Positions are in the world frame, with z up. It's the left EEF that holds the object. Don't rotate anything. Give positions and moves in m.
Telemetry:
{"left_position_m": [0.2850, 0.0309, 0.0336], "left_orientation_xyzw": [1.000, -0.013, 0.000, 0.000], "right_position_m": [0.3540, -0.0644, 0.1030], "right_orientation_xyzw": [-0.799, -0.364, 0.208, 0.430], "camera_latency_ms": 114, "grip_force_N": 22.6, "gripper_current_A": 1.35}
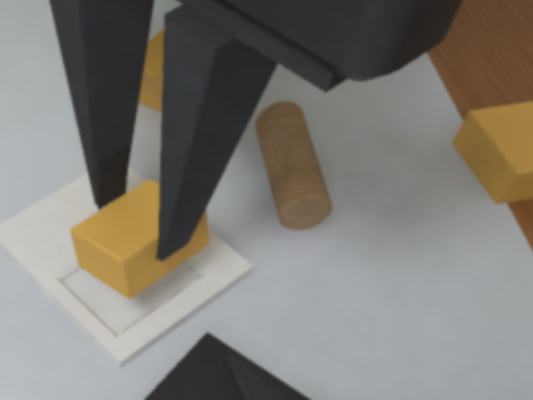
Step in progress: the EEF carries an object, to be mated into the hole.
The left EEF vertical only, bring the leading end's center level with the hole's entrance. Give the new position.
[0.2850, 0.0309, 0.0216]
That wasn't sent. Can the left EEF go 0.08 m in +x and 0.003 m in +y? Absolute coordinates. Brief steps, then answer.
Now at [0.2850, 0.0309, 0.0336]
Move by [0.0800, 0.0030, 0.0000]
x: 0.2850 + 0.0800 = 0.3650
y: 0.0309 + 0.0030 = 0.0339
z: 0.0336 + 0.0000 = 0.0336
Final answer: [0.3650, 0.0339, 0.0336]
